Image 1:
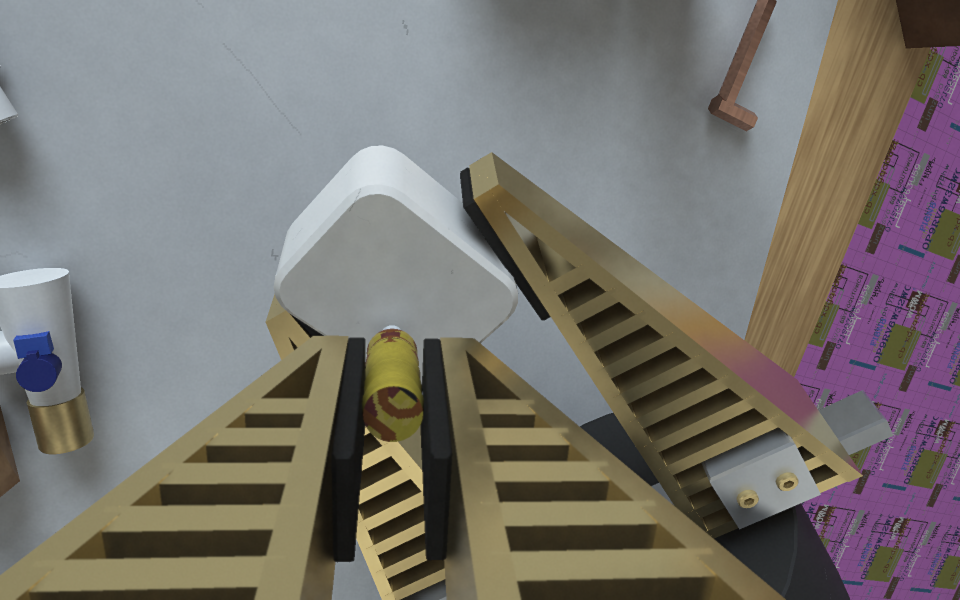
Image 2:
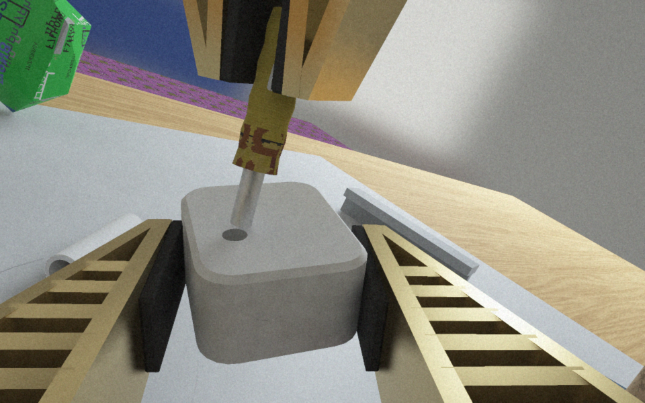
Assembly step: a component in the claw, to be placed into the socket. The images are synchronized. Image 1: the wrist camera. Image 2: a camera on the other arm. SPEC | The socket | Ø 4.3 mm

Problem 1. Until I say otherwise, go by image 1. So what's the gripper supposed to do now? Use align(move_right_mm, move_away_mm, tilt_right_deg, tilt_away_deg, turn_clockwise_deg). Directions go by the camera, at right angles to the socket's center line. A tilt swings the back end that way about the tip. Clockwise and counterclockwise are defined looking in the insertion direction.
align(0.0, 1.4, 0, 21, 0)
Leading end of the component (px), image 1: (391, 335)
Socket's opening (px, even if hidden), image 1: (391, 337)
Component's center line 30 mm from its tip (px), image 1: (392, 398)
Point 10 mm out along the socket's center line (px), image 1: (391, 375)
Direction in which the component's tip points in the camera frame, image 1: [-0.12, -0.22, 0.97]
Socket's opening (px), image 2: (234, 234)
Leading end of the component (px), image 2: (240, 224)
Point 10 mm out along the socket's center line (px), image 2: (235, 180)
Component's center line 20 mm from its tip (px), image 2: (270, 109)
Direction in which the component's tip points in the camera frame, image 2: [-0.27, 0.96, 0.13]
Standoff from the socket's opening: 1 mm
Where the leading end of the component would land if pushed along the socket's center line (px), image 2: (240, 231)
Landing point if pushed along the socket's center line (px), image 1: (391, 331)

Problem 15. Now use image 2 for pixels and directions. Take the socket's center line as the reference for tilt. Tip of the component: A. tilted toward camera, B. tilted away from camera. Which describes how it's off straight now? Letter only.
A

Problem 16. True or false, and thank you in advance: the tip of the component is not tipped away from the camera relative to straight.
True
